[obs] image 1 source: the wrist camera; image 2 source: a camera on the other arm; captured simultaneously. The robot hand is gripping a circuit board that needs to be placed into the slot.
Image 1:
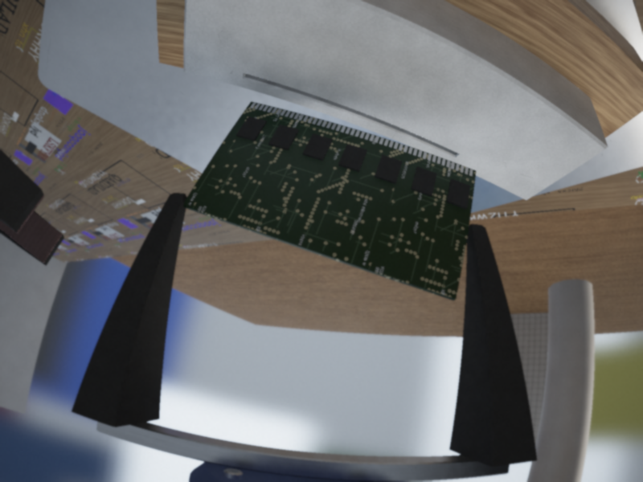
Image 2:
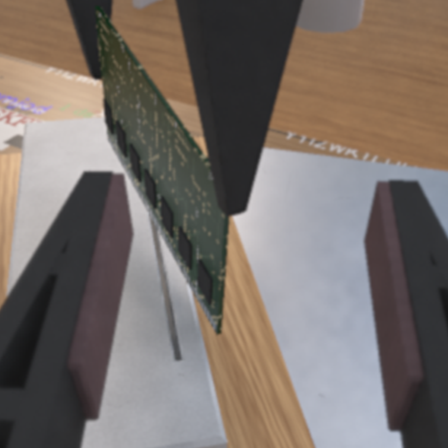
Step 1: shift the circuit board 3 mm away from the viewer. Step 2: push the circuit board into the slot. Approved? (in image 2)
No. That move goes the wrong way. Tilt the circuit board's back end 9° away from the viewer, pivoting on its leading end. Twist it 15° clockwise, as seen from its back end. Shift the circuit board 3 mm toward the viewer. Then push it straight in.
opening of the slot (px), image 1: (357, 113)
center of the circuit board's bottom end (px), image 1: (361, 131)
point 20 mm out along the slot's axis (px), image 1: (350, 149)
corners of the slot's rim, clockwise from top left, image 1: (249, 75), (453, 152), (451, 154), (248, 79)
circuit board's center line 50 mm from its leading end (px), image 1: (319, 235)
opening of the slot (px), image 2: (158, 249)
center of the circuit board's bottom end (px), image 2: (156, 223)
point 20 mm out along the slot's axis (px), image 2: (155, 201)
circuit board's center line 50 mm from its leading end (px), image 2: (152, 101)
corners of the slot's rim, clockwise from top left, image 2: (142, 176), (147, 176), (181, 353), (174, 354)
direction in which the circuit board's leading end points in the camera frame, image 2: [-0.06, 0.75, 0.66]
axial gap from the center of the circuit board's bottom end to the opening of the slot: 9 mm
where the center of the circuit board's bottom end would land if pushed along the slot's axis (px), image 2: (157, 244)
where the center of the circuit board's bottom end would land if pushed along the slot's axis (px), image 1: (364, 116)

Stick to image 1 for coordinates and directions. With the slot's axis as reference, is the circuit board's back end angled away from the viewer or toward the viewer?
toward

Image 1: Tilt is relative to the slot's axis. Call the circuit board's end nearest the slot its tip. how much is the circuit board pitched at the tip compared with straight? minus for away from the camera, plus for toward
-2°
